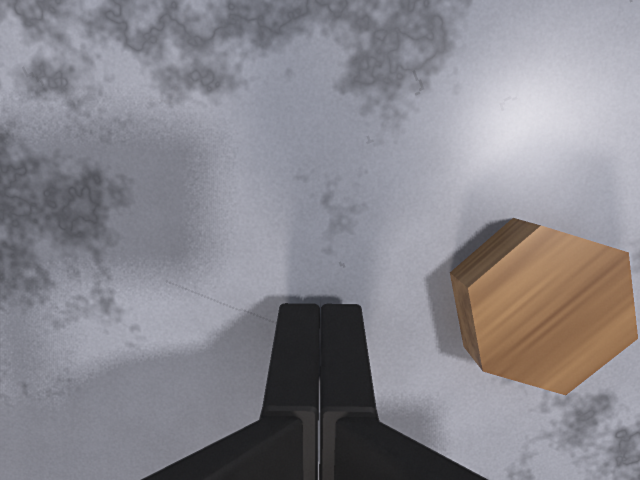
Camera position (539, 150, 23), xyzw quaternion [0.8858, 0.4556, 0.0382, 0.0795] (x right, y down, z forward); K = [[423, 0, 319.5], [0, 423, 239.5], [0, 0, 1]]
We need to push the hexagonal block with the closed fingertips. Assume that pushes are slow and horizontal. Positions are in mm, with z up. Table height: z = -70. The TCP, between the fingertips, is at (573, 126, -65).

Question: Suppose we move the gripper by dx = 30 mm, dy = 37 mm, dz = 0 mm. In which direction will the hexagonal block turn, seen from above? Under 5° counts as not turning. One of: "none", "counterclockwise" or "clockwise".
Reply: counterclockwise
